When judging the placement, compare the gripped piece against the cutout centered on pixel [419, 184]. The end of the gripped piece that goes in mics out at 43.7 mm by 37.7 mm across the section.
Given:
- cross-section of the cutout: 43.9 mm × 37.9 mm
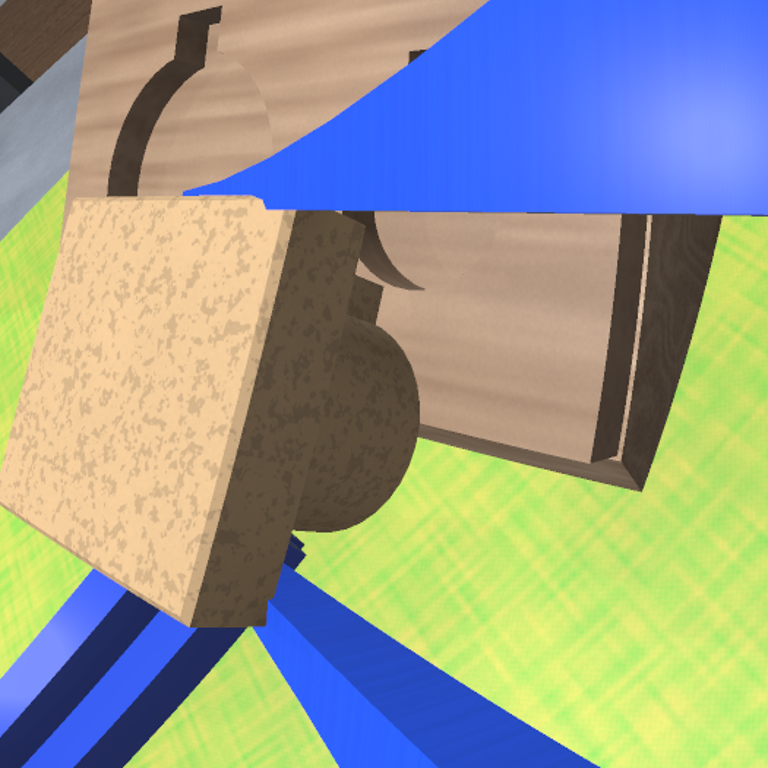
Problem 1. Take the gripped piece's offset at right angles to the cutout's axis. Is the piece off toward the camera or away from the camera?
away from the camera
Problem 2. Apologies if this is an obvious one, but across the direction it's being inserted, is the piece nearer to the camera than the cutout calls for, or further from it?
further
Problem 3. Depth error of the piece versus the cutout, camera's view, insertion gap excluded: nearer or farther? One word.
farther
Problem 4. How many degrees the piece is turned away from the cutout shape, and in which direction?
1.6° counterclockwise
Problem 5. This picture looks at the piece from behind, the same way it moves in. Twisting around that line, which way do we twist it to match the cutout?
Clockwise.
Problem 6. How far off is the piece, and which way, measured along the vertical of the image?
43.1 mm toward the bottom
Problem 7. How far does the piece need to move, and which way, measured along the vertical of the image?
43.1 mm toward the top
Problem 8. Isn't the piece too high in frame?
No
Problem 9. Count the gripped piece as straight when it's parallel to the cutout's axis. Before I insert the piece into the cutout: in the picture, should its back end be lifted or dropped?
Dropped
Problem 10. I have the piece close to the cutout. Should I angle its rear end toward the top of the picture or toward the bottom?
Bottom
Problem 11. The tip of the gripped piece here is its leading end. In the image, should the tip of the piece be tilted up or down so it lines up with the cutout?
up
